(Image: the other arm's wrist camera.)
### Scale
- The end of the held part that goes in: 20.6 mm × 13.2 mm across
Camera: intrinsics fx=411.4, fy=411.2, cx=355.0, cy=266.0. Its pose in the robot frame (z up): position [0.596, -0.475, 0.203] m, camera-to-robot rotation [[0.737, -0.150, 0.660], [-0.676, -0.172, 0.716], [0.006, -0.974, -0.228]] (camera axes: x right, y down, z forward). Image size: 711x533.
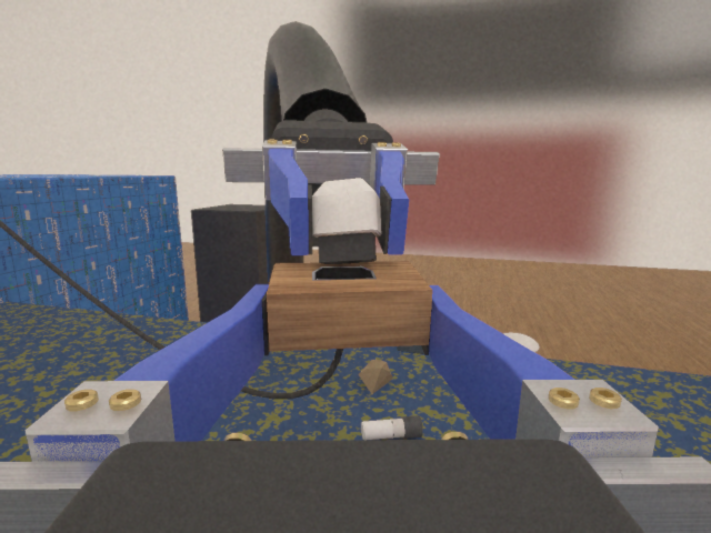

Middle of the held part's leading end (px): [349, 262]
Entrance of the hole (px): [343, 272]
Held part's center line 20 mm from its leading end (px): [346, 210]
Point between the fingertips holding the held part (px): [349, 227]
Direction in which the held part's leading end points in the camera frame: [0.05, 1.00, -0.06]
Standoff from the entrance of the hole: 3.2 mm
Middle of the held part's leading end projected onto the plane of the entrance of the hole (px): [349, 270]
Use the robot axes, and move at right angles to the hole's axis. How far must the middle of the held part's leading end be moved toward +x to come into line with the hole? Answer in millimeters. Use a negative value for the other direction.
-4.0
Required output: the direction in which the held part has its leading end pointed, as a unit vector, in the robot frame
[-0.15, -0.25, -0.96]
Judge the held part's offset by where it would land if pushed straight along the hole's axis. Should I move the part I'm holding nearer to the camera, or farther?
I should move it nearer.
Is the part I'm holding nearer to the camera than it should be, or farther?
It's farther than it should be.
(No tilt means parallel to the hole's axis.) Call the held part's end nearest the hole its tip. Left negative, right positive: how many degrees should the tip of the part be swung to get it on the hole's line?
-3°
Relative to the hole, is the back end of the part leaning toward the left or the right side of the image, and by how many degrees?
Toward the left side, 3 degrees
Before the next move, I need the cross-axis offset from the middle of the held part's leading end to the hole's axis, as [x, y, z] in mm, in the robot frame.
[-4.0, -0.9, -0.2]
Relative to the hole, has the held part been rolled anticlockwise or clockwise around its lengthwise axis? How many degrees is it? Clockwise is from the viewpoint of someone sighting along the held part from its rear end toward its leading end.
Clockwise, 16°
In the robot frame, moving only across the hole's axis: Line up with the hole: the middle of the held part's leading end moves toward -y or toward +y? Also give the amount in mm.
-y, 0.9 mm
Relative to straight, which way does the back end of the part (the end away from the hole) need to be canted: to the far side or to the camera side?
Camera side
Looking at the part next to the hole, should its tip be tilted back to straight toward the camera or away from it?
Its tip should be tilted back away from the camera.
